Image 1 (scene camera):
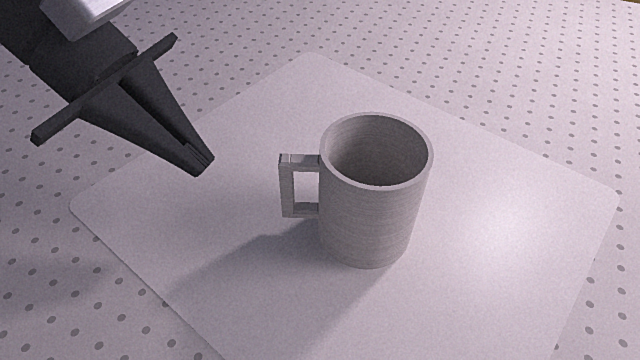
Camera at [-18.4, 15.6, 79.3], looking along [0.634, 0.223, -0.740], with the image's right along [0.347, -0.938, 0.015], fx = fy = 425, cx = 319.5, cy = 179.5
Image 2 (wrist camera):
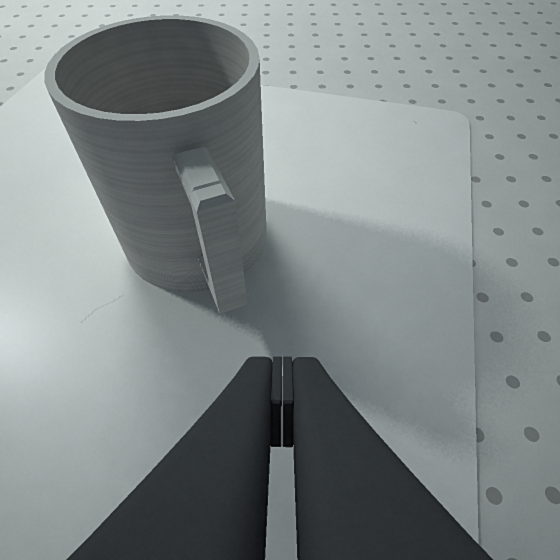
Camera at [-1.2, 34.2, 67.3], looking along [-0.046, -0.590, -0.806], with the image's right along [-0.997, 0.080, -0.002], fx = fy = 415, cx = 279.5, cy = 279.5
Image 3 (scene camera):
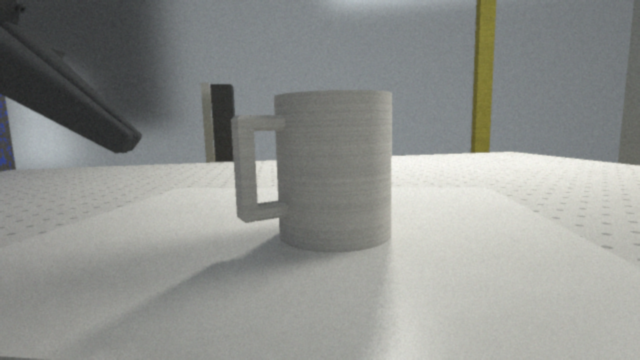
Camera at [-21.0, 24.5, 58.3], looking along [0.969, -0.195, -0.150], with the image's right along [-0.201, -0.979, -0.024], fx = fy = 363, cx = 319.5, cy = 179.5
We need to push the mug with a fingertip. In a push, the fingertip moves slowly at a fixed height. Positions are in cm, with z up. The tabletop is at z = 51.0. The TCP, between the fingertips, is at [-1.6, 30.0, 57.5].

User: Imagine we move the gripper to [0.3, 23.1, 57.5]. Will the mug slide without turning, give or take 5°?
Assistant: Yes
